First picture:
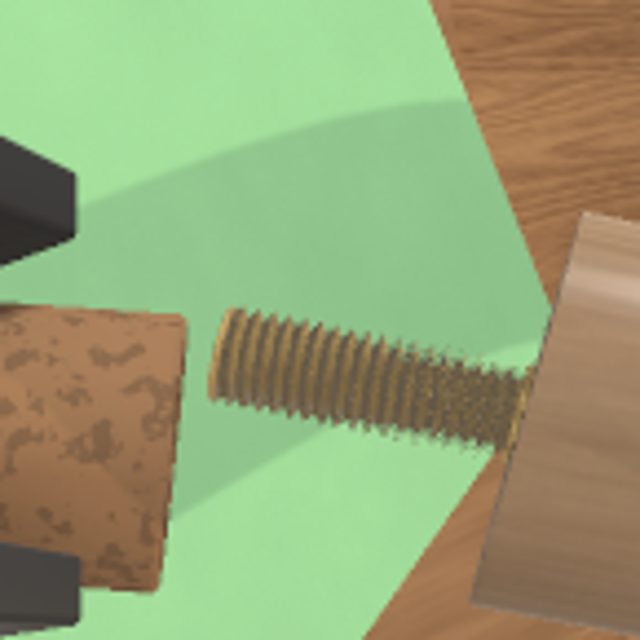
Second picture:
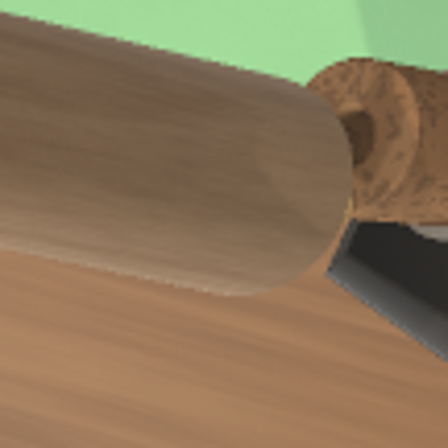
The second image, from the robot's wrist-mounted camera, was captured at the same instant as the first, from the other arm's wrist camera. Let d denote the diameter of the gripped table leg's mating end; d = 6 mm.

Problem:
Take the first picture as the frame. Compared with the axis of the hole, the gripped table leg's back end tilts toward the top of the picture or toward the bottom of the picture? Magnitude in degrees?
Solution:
Down, 7.2°
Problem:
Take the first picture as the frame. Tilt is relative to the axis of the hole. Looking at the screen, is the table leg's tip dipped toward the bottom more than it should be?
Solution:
No
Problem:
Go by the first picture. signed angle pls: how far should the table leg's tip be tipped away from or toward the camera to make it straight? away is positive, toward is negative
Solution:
-8.4°
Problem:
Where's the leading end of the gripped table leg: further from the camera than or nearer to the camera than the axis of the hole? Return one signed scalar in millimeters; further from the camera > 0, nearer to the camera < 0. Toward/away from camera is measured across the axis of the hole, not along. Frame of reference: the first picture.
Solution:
-4
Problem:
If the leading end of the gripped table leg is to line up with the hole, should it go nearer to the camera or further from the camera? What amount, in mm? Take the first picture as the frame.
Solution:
Further, 4 mm
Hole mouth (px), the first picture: [173, 457]
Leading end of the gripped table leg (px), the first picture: [219, 353]
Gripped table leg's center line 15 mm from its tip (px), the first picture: [463, 402]
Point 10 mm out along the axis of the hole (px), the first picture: [328, 469]
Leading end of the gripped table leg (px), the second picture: [327, 204]
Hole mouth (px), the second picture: [345, 137]
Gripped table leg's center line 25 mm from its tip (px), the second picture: [213, 179]
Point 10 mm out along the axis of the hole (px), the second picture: [287, 128]
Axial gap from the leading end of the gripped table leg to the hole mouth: 2 mm
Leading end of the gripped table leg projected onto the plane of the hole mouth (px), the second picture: [340, 206]
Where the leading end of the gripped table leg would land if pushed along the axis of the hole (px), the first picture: [183, 350]
